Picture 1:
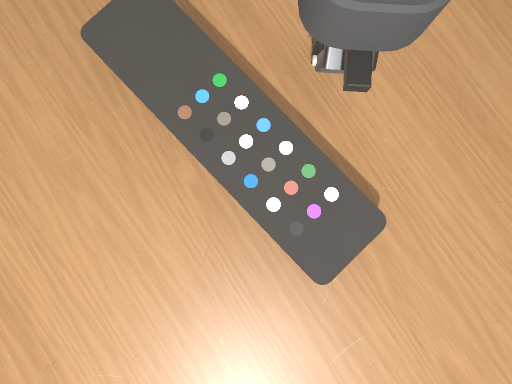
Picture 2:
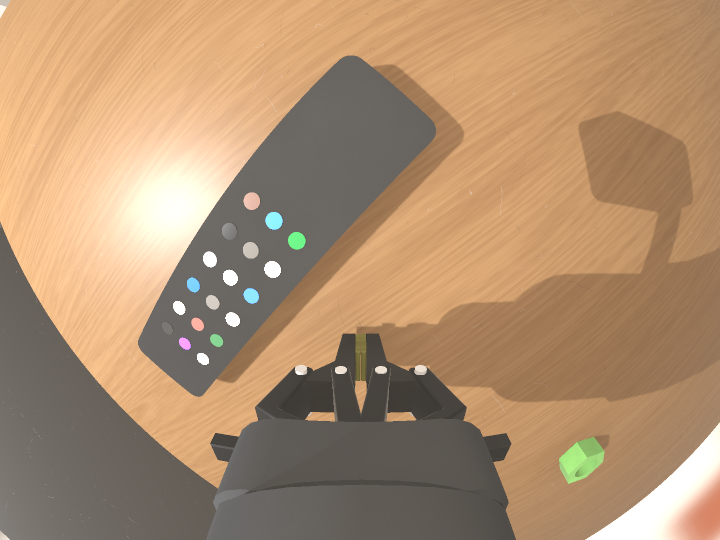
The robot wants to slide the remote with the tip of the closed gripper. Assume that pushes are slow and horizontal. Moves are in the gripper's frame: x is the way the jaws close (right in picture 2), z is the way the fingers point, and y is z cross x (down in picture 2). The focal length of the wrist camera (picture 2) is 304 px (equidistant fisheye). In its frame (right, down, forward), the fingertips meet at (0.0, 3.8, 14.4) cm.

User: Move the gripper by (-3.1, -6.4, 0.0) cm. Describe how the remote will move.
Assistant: It slides, and turns counterclockwise by about 20° (seen from above).
